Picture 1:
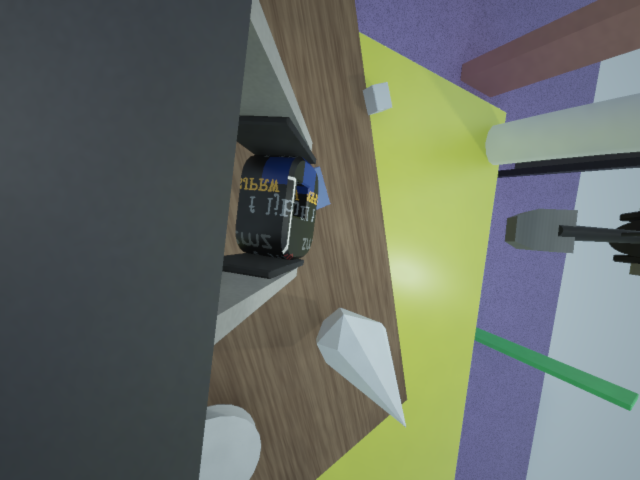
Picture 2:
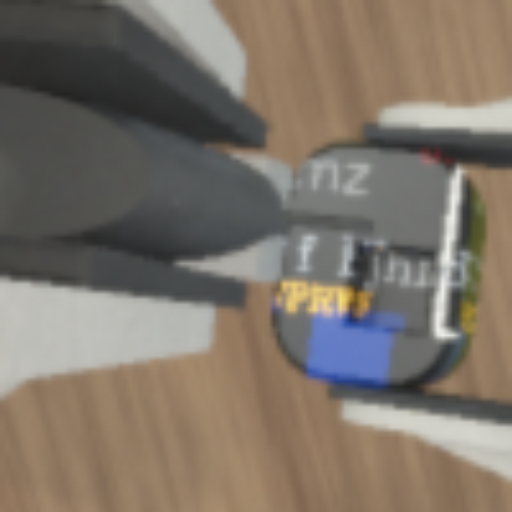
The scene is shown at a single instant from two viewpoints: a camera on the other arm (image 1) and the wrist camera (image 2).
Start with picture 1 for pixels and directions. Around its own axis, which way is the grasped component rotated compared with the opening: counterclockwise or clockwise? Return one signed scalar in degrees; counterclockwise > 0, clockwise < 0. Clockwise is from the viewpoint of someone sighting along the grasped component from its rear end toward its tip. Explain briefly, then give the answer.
Across its tip, its midline runs from [509, 241] to [511, 217]
Matched to the opening, that would run from [509, 241] to [511, 217]
So it's rolled about 0°
Answer: 0

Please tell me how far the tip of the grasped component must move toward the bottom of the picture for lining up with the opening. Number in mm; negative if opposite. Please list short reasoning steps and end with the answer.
Tip at [510, 229], opening at [302, 201]
Gap along the axis ≈ 54.9 mm
Pushed straight in, it lands at [303, 209]
Its miss has a component of 8.2 px toward the bottom of the picture
Scale that way ≈ 3.28 px/mm
Offset = 8.2 / 3.28 = 2.5 mm
Answer: -2.5

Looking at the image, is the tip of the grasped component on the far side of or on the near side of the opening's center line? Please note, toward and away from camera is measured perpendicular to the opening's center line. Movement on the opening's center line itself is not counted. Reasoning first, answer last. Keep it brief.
Tip at [510, 229], opening at [302, 201]
Gap along the axis ≈ 54.9 mm
Pushed straight in, it lands at [303, 209]
Its miss has a component of 1.8 px to the far side
Scale that way ≈ 1.23 px/mm
Offset = 1.8 / 1.23 = 1.5 mm
Answer: Far side

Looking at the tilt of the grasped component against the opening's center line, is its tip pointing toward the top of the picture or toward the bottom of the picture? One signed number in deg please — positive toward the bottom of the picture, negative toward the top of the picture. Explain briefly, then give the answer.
Tip at [510, 229]
20 mm back along its center line: [617, 236]
If it were straight, that would be at [617, 239]
The difference has a component of 3.3 px toward the top of the picture
At about 4.61 px/mm, that's 3.3 / 4.61 = 0.7 mm
Its rear end leans asin(0.7 / 20) = 2° that way, so its tip points toward the bottom of the picture
Answer: 2
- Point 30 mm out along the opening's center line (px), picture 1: [405, 209]
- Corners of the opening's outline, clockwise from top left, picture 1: [297, 180], [309, 188], [306, 218], [293, 215]
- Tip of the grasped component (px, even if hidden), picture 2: [244, 222]
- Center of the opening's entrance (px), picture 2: [388, 288]
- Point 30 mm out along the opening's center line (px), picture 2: [331, 271]
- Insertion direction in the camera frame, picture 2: [0.26, 0.00, 0.97]
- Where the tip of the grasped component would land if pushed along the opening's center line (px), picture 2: [377, 268]
